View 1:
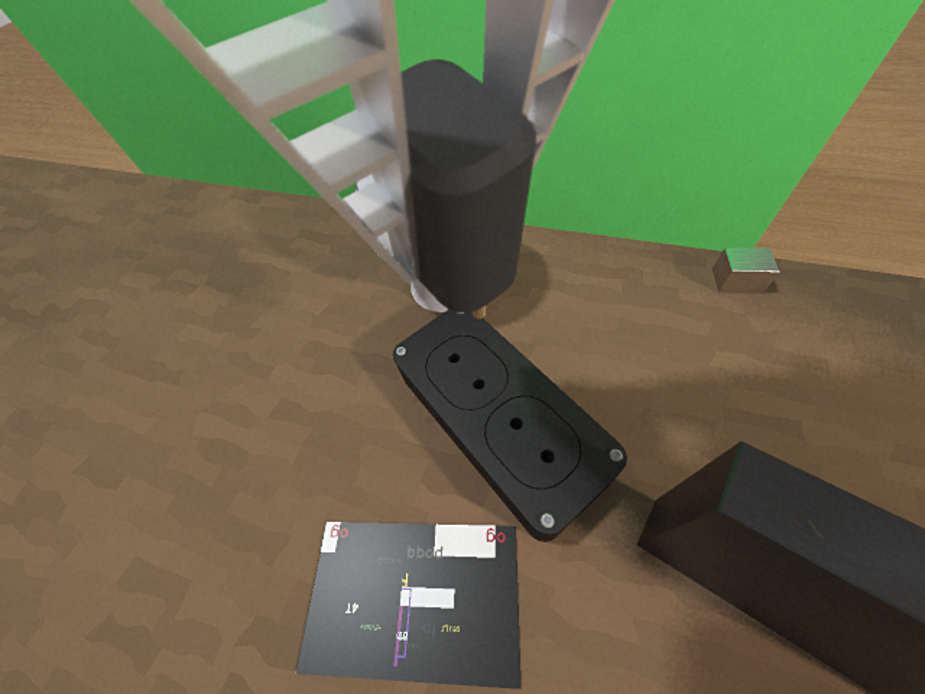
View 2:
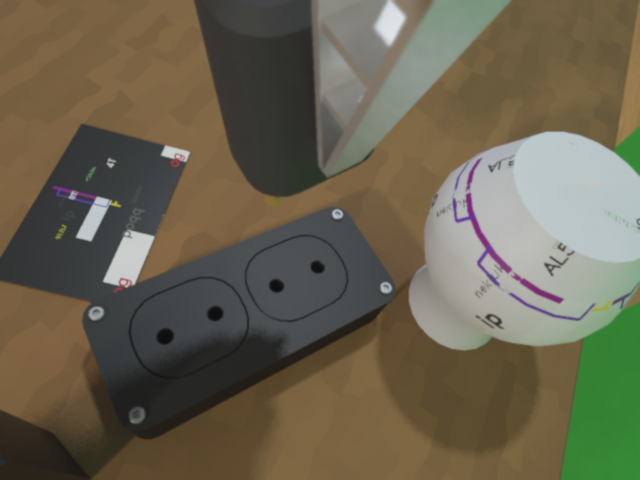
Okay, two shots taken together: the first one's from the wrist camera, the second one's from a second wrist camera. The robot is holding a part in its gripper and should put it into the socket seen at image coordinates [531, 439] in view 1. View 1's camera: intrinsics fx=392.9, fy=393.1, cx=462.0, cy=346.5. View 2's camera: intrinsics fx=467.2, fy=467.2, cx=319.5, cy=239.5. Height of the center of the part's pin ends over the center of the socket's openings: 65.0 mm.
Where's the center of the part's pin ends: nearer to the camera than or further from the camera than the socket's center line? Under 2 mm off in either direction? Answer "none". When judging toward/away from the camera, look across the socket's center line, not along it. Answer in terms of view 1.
Further
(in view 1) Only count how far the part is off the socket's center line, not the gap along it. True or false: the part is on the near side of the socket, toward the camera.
False
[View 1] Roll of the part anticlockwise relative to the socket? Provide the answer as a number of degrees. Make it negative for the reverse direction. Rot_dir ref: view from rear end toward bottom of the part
0
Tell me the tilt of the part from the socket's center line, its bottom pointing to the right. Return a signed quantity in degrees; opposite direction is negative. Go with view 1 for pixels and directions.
-4
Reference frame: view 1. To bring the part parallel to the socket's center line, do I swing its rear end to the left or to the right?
Left
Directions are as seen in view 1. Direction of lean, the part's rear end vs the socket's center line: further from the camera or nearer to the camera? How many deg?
10° nearer
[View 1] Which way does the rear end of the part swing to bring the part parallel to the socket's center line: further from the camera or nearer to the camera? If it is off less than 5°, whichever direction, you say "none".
Further
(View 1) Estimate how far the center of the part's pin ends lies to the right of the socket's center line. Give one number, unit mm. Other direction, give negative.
-23.6
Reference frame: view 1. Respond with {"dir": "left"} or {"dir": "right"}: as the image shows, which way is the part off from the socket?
{"dir": "left"}
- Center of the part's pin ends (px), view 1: (460, 293)
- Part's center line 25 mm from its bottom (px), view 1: (456, 246)
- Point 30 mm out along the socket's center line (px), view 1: (535, 410)
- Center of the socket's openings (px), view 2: (190, 324)
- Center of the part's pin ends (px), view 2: (304, 185)
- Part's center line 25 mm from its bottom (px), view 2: (302, 123)
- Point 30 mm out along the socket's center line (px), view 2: (186, 292)
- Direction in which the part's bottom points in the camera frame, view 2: [-0.02, 0.46, 0.89]
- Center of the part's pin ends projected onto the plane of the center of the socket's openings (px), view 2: (276, 282)
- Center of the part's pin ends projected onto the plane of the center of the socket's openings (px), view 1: (475, 384)
